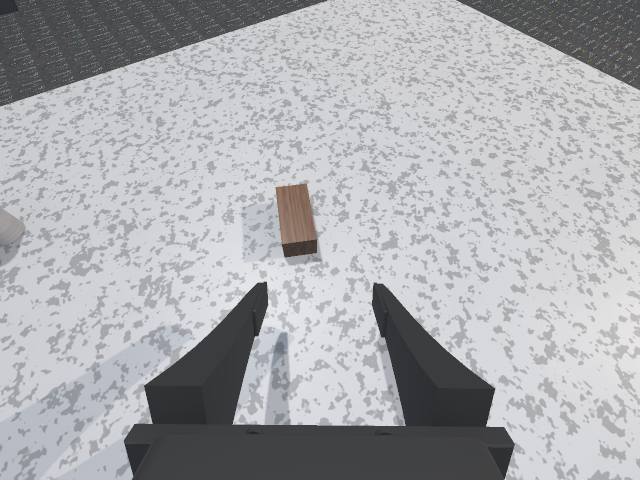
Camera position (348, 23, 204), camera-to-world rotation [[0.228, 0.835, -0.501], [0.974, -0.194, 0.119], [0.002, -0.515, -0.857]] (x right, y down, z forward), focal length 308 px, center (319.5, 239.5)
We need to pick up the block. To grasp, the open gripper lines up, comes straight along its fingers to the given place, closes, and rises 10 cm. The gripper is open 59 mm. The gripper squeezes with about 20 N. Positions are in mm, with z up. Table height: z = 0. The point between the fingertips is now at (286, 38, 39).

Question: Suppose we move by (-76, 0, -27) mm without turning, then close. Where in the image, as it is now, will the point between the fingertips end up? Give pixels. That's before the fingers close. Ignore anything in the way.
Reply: (297, 215)

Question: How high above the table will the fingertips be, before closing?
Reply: 12 mm

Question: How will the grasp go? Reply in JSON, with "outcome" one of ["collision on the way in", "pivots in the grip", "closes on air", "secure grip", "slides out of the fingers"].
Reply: {"outcome": "secure grip"}

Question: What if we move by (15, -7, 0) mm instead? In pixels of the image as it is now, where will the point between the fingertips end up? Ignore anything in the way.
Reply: (314, 322)
